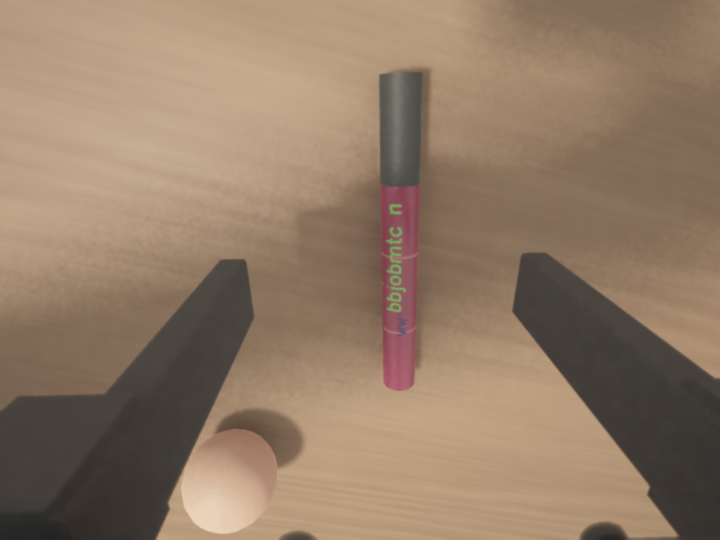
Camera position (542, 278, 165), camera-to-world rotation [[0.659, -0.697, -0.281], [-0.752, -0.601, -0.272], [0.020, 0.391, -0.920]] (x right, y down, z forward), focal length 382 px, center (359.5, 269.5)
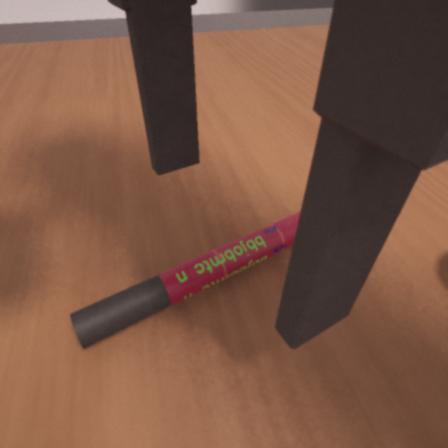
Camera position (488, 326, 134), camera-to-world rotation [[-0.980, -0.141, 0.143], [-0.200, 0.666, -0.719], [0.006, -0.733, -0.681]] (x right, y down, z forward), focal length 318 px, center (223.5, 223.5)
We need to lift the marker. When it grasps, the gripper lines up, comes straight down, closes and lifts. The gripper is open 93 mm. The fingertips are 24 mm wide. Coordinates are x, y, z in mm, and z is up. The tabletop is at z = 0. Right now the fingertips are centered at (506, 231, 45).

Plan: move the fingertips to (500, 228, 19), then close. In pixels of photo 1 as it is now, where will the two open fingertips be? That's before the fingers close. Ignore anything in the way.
(265, 278) and (486, 273)

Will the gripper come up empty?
Yes

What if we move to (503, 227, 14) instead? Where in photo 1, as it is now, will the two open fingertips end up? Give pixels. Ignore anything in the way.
(273, 267) and (489, 263)

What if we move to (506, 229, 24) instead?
(268, 269) and (498, 264)

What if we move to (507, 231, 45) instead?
(252, 288) and (518, 282)

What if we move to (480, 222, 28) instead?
(243, 329) and (466, 323)

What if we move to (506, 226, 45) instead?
(262, 298) and (525, 292)

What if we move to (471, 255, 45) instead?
(137, 318) and (397, 311)
